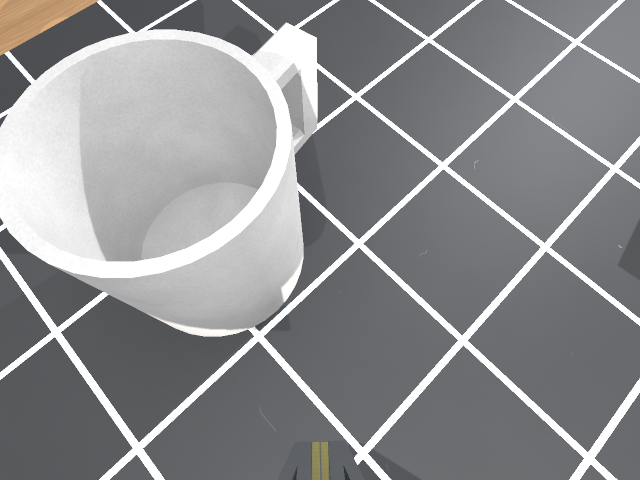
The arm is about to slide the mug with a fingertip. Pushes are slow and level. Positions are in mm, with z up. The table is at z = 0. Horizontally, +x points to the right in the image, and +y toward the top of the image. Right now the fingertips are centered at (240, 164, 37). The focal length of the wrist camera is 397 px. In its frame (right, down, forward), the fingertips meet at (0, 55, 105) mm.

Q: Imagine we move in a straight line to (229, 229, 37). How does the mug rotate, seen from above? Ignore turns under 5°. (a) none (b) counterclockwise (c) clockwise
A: b

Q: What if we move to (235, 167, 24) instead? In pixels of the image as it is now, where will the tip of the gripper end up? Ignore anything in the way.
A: (300, 434)

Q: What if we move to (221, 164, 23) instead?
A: (253, 443)
